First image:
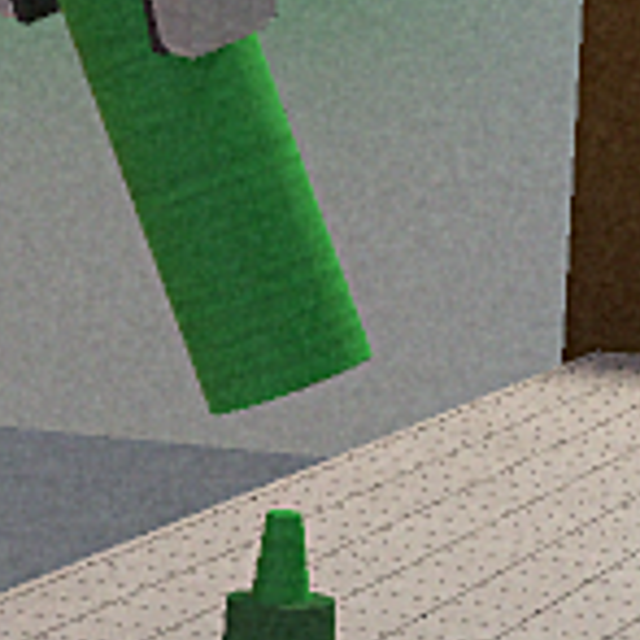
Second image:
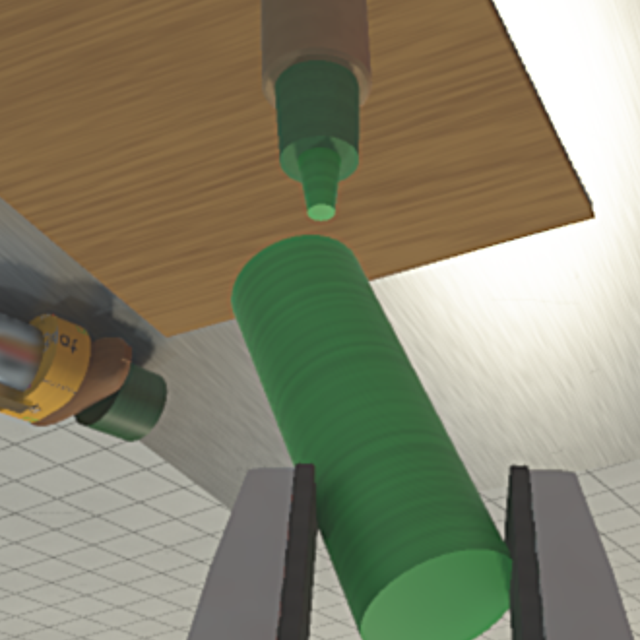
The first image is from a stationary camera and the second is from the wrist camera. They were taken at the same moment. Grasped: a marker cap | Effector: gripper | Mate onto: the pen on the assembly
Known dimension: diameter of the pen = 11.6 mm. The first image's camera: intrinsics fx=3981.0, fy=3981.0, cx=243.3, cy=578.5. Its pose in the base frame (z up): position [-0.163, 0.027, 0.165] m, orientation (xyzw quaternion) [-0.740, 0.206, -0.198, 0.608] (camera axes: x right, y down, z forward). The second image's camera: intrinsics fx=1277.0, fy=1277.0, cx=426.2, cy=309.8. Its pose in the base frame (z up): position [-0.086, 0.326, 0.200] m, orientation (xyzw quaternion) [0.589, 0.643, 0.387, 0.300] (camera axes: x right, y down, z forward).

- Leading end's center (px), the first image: (292, 385)
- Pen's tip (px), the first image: (284, 512)
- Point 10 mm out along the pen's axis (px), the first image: (289, 408)
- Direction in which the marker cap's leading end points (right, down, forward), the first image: [0.34, 0.93, 0.12]
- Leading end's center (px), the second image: (296, 287)
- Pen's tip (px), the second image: (321, 212)
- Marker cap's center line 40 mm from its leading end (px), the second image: (409, 536)
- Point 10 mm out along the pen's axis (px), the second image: (323, 278)
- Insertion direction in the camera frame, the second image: [-0.07, -0.85, 0.52]
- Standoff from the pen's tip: 12.8 mm
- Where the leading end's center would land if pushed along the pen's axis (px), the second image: (294, 202)
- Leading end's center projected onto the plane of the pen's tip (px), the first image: (286, 519)

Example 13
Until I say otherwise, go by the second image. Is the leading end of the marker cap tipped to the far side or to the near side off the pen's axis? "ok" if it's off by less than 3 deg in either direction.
Far side

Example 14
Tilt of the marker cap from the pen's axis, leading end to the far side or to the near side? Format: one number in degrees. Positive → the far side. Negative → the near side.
+16.7

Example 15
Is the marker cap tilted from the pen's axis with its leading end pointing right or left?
Left

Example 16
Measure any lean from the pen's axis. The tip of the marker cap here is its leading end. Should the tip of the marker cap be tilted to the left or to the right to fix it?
The tip should be tilted to the right.

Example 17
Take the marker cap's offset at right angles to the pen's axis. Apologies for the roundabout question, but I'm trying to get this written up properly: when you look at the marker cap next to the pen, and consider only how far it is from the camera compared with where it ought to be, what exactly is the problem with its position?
It's too close to the camera

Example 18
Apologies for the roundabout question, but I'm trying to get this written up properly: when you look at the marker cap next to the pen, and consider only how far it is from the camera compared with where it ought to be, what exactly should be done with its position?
Move it farther from the camera
